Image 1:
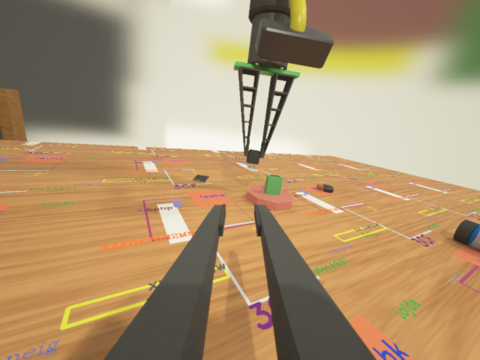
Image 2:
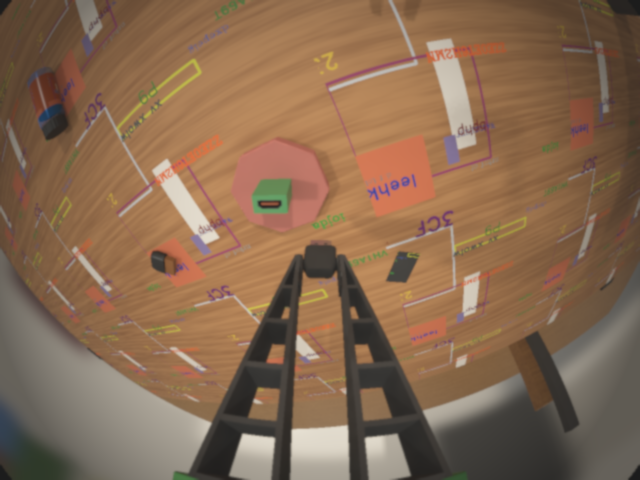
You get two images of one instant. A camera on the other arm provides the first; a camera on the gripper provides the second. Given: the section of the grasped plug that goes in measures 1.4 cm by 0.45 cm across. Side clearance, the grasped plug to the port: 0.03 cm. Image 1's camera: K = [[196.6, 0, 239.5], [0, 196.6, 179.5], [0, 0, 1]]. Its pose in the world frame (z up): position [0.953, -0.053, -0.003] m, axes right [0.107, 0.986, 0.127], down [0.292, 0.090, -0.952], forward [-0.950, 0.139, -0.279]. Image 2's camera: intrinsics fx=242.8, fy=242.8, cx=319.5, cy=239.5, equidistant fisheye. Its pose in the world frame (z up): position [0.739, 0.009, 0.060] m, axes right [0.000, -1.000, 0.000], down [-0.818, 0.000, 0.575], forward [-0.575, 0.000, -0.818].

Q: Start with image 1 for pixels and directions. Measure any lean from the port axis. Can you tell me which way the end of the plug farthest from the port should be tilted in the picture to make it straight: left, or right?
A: Left
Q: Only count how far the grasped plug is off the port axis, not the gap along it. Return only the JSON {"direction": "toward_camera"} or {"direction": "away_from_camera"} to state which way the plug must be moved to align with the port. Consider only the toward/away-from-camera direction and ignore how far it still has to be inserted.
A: {"direction": "toward_camera"}
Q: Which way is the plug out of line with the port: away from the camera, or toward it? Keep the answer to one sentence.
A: It is out of line away from the camera.
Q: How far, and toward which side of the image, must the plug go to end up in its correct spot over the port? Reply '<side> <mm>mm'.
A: right 38.5mm
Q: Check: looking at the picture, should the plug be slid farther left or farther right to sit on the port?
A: Farther right
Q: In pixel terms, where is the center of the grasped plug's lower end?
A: (251, 168)
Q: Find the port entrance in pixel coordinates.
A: (274, 175)
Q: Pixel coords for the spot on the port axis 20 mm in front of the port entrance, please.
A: (277, 163)
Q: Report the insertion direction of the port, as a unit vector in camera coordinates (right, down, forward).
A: [-0.13, 0.95, 0.28]
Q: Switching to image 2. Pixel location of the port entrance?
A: (269, 204)
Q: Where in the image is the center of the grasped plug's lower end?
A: (321, 242)
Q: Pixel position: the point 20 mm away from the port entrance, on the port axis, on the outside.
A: (263, 220)
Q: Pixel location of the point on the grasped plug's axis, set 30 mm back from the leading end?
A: (319, 272)
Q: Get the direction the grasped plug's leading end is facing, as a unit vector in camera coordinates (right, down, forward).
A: [0.04, -0.58, 0.82]
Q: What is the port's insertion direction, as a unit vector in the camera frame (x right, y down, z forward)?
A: [0.00, -0.57, 0.82]
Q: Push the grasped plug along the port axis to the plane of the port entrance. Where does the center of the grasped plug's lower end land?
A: (321, 241)
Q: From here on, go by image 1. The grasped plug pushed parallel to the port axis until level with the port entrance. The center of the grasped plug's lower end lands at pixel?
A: (251, 169)
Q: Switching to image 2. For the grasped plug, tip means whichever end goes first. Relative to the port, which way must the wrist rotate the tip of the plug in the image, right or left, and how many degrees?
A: Left, 2 degrees
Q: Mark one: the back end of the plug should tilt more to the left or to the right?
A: right
